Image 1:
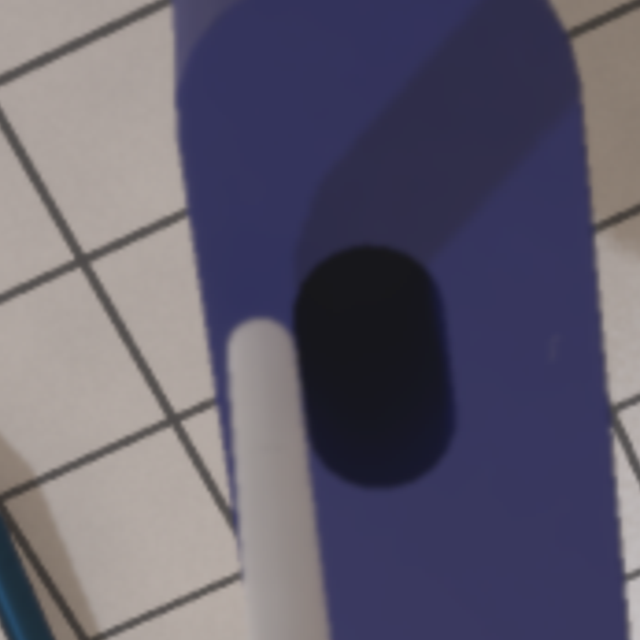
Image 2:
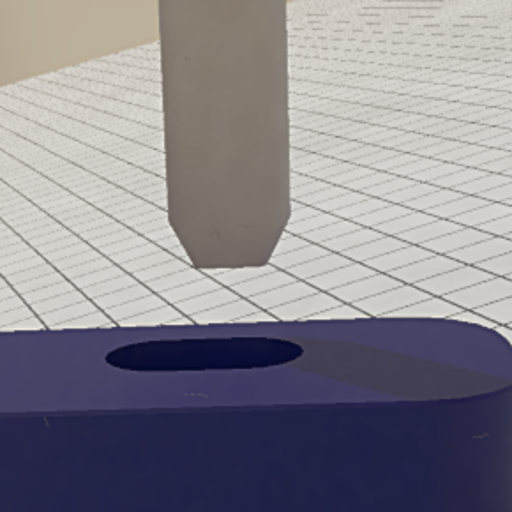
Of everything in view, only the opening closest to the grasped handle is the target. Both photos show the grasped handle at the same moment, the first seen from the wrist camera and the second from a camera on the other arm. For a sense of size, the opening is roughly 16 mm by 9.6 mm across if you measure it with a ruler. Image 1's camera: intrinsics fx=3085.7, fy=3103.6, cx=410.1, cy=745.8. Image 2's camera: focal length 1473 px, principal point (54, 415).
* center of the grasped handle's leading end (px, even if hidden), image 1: (263, 380)
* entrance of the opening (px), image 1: (375, 369)
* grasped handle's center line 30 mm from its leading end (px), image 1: (282, 577)
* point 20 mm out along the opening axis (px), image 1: (397, 488)
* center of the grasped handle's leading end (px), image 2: (230, 265)
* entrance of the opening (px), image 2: (203, 353)
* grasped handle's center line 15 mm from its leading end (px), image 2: (224, 84)
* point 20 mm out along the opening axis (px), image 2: (193, 104)
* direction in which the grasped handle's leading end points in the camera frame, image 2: [0.07, 0.95, 0.30]
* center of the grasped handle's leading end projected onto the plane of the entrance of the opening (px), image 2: (232, 331)
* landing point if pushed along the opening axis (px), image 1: (260, 348)
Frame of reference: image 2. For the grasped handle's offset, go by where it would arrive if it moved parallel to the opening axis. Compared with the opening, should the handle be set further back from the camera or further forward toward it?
Further forward
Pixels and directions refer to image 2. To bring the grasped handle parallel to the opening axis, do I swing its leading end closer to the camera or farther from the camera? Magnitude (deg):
0°
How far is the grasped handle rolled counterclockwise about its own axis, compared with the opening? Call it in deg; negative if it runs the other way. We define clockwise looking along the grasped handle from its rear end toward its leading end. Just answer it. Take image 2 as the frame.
-3
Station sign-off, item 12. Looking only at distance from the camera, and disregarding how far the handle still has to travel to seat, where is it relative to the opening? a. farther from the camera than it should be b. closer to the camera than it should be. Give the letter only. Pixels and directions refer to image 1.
b
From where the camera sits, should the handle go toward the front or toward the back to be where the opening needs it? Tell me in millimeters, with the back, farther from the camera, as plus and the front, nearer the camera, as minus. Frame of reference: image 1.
+2.4 mm
